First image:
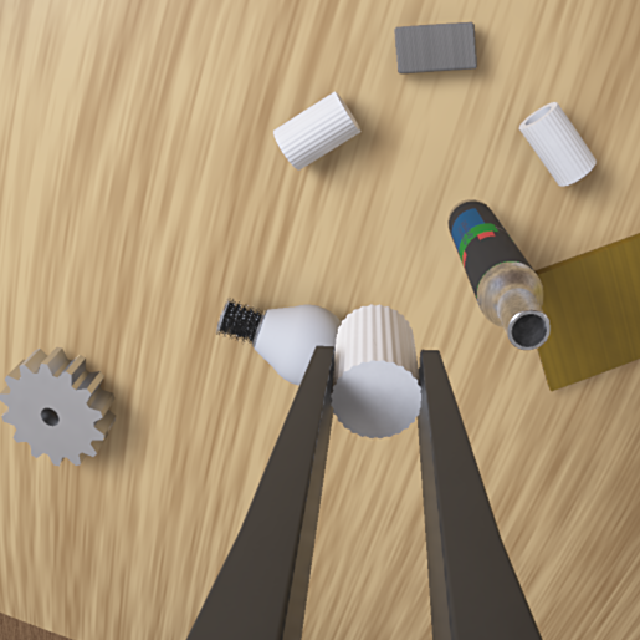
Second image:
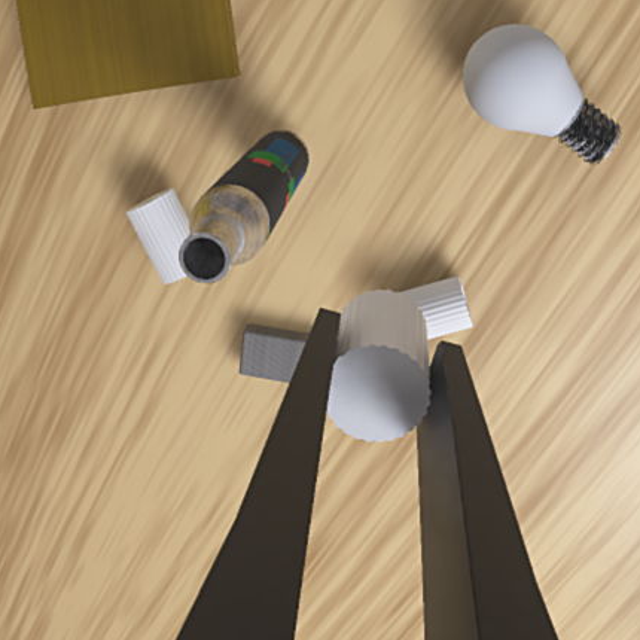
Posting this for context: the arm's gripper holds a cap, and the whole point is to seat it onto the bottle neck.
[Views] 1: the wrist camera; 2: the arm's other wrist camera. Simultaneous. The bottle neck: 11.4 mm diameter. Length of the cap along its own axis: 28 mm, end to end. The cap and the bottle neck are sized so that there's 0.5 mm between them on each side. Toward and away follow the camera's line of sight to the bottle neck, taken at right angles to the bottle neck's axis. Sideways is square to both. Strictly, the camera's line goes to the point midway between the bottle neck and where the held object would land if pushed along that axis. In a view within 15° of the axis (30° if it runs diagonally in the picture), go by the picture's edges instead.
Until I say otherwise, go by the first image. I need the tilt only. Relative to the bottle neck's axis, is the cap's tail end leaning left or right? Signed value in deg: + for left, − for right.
0
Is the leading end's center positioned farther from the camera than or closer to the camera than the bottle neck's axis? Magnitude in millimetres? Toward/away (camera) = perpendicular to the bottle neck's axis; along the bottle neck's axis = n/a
closer, 13.3 mm
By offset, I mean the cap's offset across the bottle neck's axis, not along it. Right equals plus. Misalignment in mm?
-37.3 mm
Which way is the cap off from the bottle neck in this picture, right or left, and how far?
Left, 37.3 mm
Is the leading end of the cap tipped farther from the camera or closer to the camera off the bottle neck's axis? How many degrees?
closer, 1 deg
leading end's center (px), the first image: [375, 340]
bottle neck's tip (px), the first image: [529, 330]
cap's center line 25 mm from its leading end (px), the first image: [376, 393]
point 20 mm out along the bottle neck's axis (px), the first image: [547, 365]
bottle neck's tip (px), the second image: [204, 258]
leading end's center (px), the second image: [381, 332]
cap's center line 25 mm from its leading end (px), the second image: [376, 387]
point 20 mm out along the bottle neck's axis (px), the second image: [179, 291]
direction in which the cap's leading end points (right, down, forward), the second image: [0.03, -0.28, 0.96]
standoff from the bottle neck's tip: 10.0 mm
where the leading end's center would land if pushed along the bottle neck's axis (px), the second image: [383, 313]
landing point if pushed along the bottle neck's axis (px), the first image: [375, 323]
